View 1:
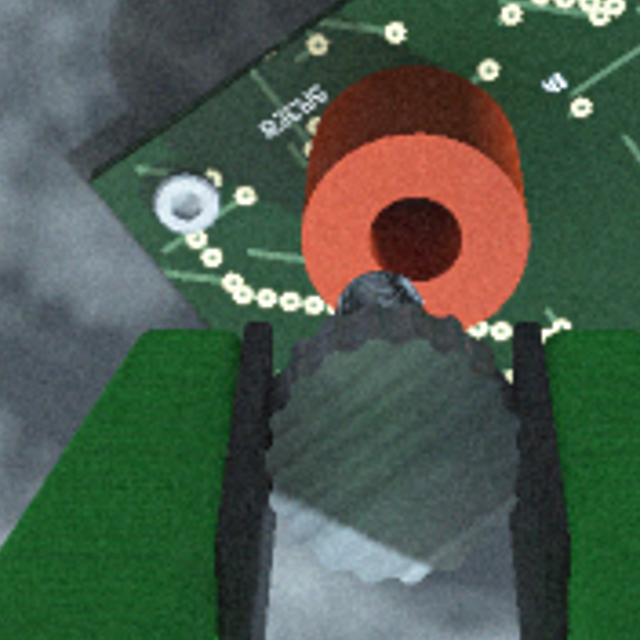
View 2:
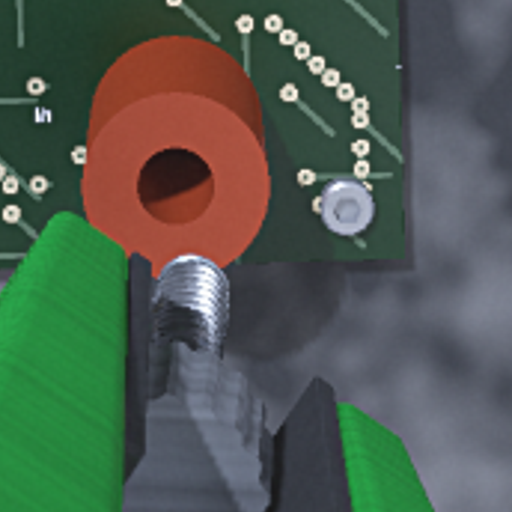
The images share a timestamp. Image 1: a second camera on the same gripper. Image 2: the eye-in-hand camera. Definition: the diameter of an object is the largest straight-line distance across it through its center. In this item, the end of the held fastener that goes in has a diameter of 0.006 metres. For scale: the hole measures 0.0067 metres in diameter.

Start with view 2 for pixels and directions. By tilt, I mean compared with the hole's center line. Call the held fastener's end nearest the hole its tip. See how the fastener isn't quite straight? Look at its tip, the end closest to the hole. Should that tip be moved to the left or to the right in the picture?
Left
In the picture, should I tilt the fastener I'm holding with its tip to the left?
Yes
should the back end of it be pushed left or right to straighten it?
right
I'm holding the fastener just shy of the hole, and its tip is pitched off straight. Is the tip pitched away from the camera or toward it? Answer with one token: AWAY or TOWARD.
TOWARD
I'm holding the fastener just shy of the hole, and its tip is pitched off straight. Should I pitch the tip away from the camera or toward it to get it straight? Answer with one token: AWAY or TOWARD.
AWAY
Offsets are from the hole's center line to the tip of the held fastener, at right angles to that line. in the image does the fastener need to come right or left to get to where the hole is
left
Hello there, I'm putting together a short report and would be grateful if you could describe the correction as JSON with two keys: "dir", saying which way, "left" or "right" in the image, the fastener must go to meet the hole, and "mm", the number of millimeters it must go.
{"dir": "left", "mm": 1.4}
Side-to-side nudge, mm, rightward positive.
-1.4 mm
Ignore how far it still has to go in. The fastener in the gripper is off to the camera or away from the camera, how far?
Away from the camera, 2.3 mm.
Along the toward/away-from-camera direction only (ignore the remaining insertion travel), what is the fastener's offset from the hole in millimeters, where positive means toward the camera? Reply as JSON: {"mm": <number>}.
{"mm": -2.3}
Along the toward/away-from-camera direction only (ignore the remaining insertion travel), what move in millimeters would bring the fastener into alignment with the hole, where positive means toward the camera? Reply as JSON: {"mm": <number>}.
{"mm": 2.3}
